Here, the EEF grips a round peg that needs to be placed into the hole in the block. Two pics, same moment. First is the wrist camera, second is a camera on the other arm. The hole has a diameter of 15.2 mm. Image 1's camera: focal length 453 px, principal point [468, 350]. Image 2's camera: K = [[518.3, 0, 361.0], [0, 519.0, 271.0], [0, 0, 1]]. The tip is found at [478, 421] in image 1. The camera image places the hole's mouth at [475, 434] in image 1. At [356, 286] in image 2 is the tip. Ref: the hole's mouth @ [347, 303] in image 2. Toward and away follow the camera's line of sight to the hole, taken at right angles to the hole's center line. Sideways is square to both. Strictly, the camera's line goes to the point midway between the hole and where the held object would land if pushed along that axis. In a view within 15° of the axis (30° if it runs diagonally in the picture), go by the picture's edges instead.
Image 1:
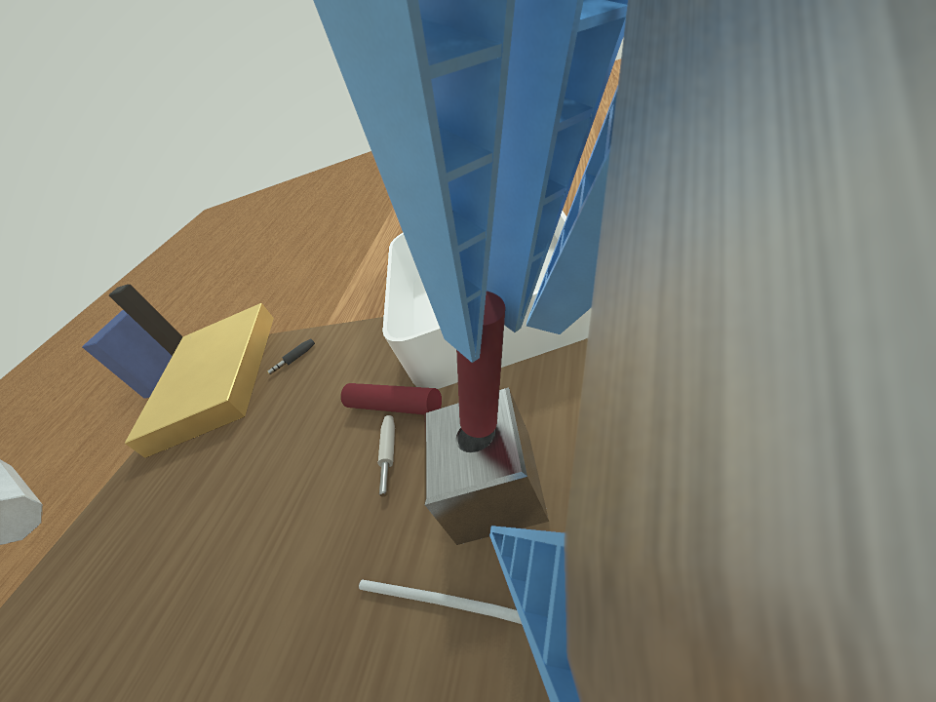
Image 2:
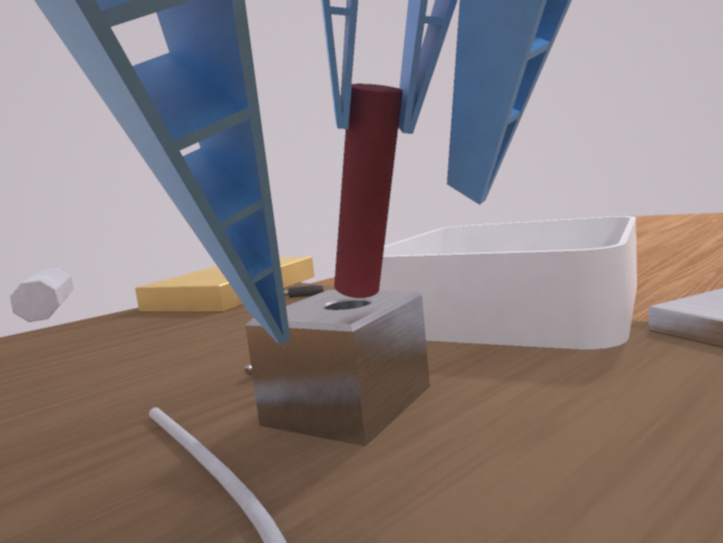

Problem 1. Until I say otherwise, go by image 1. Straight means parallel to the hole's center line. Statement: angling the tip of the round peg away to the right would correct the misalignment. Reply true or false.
true
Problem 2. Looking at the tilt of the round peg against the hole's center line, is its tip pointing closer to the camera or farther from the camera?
farther
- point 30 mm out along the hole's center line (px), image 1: [447, 383]
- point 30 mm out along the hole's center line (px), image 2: [336, 209]
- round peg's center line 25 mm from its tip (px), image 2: [363, 212]
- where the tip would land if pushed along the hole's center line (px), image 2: [358, 302]
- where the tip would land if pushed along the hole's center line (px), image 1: [482, 429]
